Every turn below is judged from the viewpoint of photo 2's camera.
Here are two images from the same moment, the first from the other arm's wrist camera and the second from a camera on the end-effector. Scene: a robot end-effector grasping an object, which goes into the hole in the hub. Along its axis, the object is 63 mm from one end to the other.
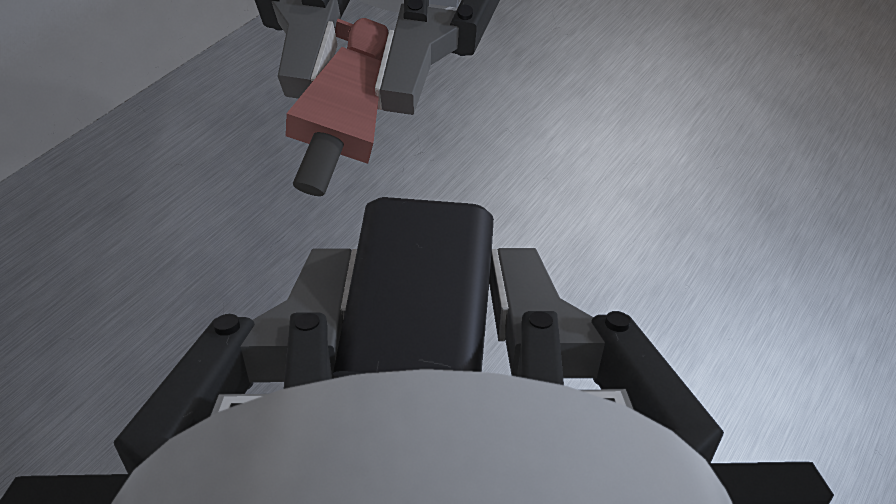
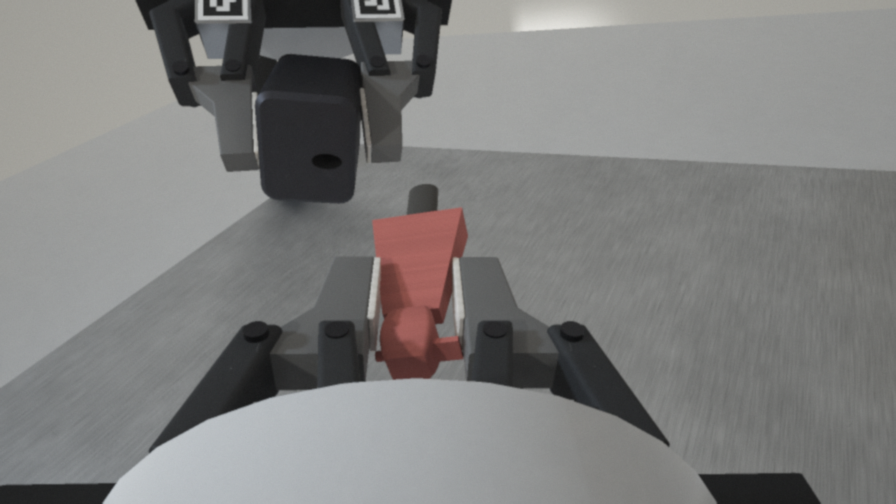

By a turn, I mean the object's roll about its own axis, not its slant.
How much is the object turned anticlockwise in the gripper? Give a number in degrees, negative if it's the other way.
13
